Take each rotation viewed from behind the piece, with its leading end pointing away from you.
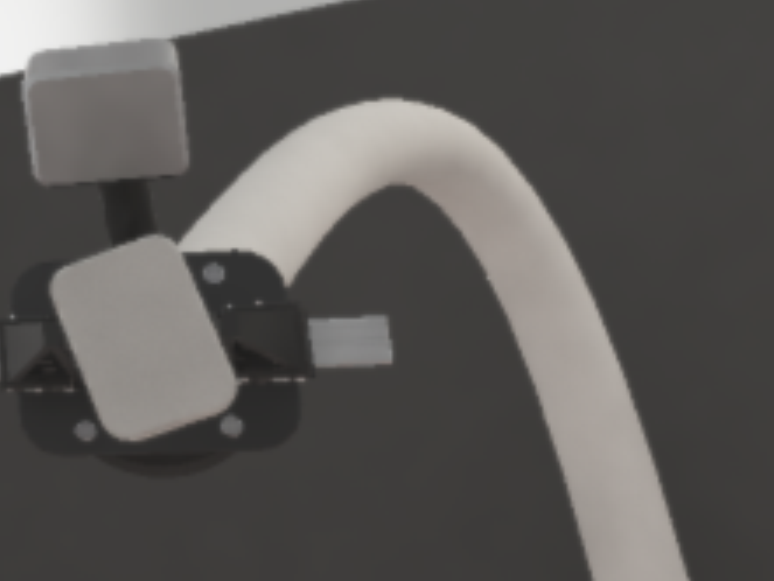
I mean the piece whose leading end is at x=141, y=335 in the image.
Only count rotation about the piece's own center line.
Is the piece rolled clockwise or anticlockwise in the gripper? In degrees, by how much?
clockwise, 17°
